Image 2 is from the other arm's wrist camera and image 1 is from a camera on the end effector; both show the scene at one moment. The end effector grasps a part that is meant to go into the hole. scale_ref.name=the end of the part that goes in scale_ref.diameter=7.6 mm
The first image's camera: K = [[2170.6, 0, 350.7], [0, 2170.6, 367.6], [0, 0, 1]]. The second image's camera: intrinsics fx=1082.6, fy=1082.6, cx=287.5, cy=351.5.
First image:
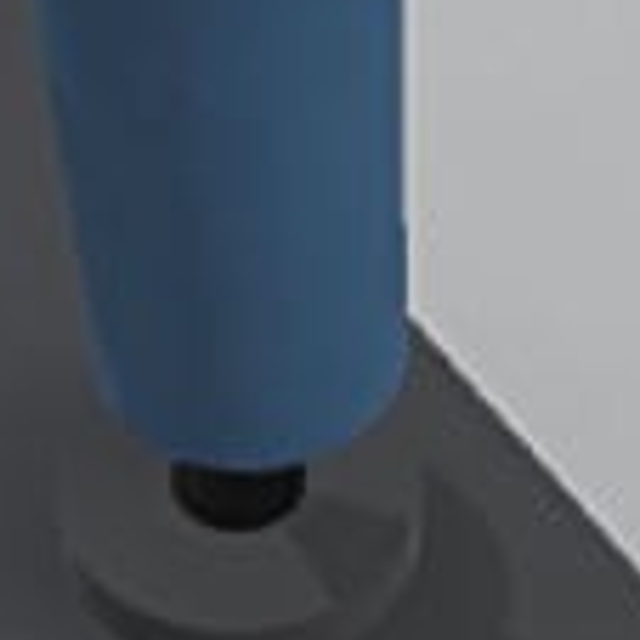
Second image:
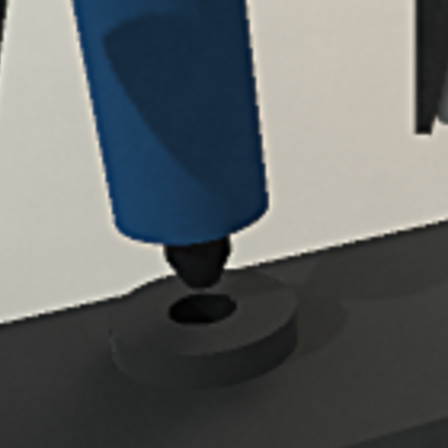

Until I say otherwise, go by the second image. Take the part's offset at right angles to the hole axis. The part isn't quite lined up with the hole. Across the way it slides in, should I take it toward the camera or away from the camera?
toward
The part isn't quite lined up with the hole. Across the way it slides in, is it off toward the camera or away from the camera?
away
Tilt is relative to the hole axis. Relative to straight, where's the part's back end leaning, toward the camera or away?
It's leaning toward the camera.
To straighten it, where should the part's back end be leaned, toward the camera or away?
It should be leaned away from the camera.
